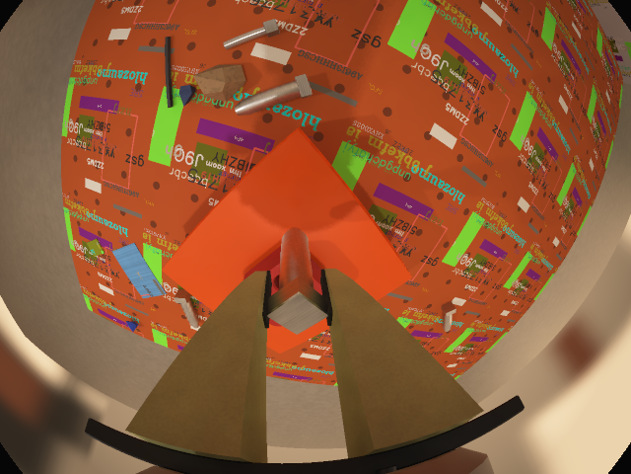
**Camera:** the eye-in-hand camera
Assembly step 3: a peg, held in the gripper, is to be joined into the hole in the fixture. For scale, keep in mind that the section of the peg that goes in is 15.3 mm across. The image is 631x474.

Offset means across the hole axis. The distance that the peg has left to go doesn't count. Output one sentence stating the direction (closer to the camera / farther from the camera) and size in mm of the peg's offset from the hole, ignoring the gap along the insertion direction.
The peg is 41 mm closer to the camera.
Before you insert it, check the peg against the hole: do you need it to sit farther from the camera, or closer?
Farther
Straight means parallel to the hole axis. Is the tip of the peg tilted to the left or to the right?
The tip is tilted to the left.
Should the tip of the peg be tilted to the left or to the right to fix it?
The tip should be tilted to the right.
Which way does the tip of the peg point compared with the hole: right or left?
Left
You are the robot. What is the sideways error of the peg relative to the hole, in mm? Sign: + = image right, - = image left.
+4 mm
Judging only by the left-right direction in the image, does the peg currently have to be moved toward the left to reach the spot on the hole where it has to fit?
Yes
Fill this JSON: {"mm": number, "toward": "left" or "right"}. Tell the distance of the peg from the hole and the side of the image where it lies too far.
{"mm": 4, "toward": "right"}
